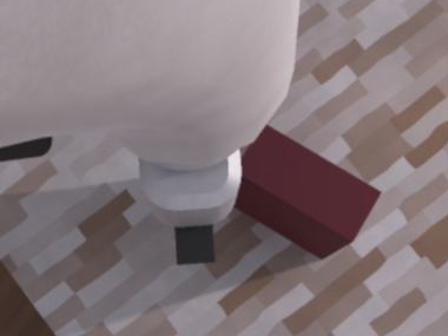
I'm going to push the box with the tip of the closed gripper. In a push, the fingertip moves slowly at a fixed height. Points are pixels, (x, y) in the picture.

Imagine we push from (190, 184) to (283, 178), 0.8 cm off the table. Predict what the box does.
It slides, and turns clockwise by about 20° (seen from above).
